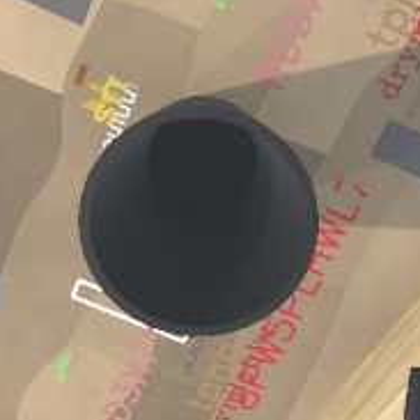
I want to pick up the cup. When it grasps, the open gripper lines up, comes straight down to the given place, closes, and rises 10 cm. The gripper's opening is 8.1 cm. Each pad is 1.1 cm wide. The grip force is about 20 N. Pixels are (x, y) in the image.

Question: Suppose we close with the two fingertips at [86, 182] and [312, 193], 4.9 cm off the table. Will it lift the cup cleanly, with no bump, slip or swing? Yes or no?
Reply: Yes
